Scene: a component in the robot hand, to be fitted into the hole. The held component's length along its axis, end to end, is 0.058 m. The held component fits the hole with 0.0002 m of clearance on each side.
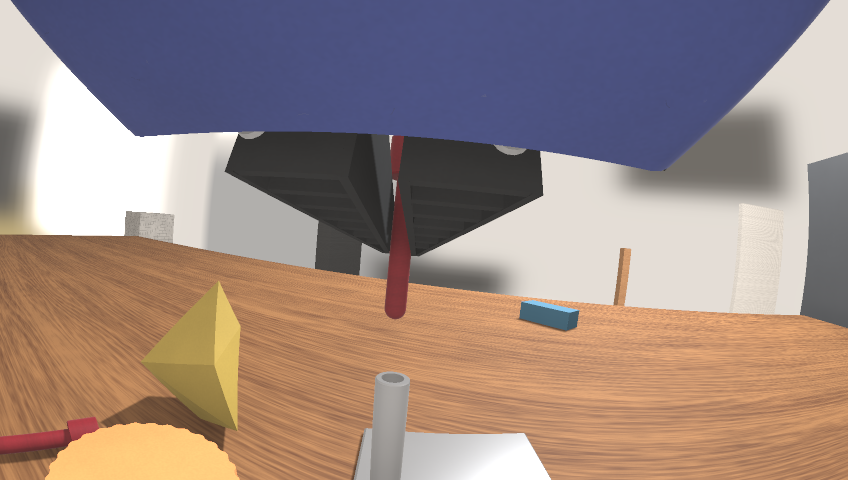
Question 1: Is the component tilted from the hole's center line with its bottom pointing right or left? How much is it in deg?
0°
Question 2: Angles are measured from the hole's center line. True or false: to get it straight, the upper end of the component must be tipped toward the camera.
True
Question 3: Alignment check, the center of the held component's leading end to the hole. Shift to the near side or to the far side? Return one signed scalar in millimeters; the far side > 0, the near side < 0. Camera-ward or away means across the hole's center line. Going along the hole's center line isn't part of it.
-5.6
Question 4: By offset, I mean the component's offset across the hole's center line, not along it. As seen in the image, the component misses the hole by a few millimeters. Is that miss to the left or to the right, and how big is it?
To the left, 1.0 mm
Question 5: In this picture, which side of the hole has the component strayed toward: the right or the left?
It has strayed toward the left.
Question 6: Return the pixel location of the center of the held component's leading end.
(394, 319)
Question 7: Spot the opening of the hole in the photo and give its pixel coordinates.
(392, 377)
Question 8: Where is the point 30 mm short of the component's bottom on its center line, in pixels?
(403, 222)
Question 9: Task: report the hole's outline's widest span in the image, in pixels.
23 px
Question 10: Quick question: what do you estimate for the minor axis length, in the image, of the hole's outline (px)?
9 px
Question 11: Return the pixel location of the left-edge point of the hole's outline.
(381, 376)
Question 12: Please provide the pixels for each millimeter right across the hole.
3.3
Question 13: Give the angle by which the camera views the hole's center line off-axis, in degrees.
66°
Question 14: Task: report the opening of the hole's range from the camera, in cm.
10.9 cm
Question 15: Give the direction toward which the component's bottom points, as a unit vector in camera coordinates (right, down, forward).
[-0.09, 0.99, -0.08]
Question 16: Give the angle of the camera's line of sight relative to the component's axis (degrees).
81°
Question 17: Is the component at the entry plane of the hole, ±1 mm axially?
no
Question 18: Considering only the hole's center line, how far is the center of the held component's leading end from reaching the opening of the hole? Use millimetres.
17.5 mm
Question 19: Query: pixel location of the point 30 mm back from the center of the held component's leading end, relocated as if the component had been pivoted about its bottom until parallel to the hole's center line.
(402, 221)
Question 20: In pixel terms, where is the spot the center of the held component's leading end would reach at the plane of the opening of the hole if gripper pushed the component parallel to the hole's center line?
(390, 370)
